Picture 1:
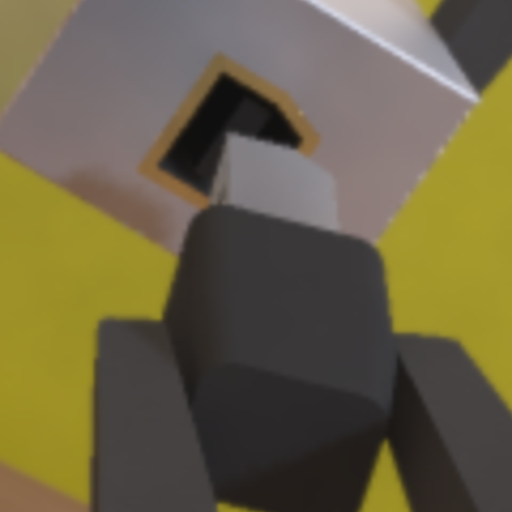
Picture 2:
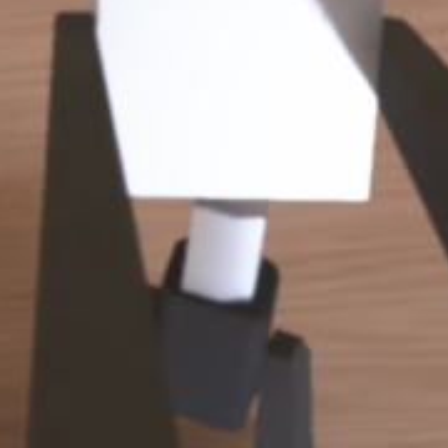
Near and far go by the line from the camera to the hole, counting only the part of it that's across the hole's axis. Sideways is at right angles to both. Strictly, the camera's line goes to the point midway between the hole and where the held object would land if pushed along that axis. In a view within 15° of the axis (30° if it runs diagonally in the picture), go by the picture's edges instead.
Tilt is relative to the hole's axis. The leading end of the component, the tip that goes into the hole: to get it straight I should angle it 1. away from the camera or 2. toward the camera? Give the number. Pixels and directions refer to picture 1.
1
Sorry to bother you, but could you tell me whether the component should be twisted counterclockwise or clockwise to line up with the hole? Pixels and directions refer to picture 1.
Clockwise
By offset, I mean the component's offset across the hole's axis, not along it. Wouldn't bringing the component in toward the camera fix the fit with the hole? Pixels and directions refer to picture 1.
Yes
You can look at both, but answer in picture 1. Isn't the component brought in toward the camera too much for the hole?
No
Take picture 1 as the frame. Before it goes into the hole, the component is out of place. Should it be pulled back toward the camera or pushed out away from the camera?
Pulled back
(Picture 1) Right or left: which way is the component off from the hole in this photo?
It's off to the right.
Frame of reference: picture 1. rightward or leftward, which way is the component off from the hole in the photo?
rightward
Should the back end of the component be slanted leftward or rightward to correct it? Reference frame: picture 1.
It should be slanted rightward.
